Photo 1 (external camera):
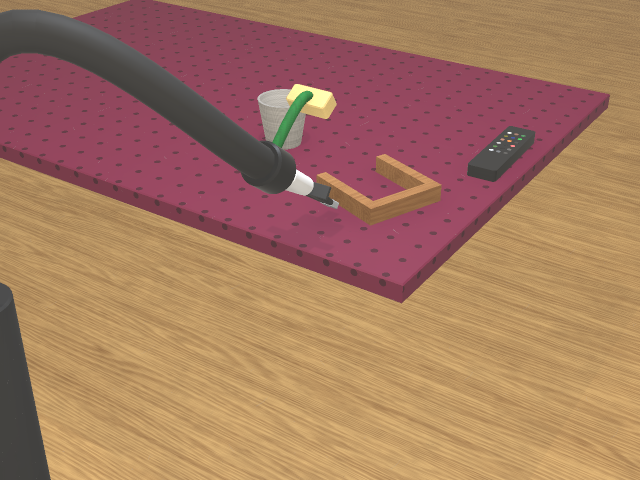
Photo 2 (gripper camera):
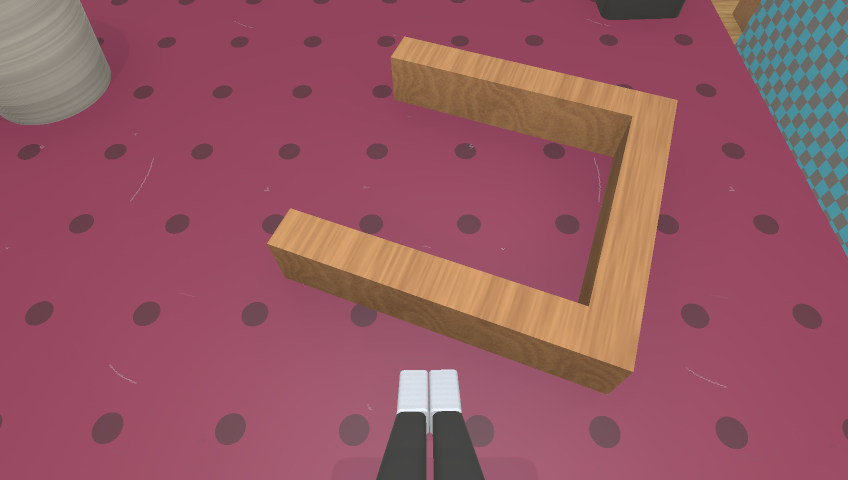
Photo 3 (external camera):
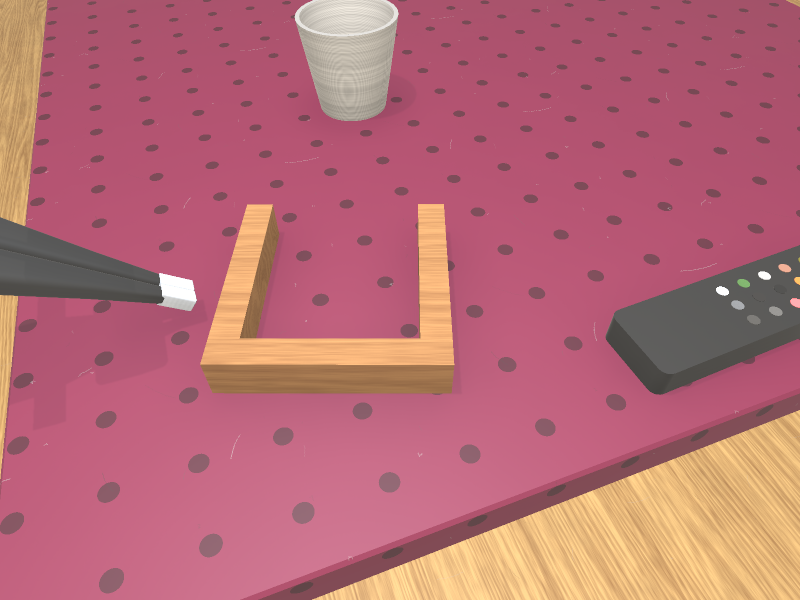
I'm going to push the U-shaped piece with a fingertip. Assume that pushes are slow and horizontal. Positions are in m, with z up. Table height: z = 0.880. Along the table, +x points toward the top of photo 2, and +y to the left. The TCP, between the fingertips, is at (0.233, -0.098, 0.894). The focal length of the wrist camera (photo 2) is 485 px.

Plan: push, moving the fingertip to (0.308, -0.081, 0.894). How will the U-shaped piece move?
It slides, and turns clockwise by about 25° (seen from above).

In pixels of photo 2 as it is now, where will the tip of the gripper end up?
(387, 200)

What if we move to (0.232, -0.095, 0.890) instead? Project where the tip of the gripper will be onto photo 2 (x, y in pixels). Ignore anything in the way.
(420, 385)

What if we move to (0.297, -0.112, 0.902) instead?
(464, 211)
